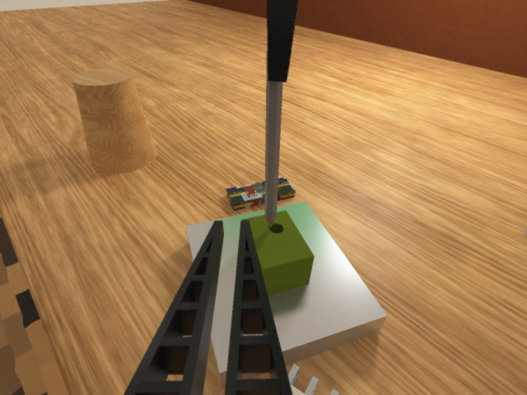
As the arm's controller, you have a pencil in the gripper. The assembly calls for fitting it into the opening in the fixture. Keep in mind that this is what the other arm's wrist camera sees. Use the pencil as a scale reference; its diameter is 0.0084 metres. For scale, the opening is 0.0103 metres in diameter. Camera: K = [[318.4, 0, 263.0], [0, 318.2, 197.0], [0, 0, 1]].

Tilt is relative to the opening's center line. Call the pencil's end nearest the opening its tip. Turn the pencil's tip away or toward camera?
toward

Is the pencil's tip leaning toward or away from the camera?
It's leaning away from the camera.

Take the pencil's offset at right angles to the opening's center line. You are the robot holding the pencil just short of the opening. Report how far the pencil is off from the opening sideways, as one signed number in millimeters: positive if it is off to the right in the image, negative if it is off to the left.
-4.6 mm

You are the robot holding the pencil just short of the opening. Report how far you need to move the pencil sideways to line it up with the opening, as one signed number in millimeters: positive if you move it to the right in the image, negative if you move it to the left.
+4.6 mm
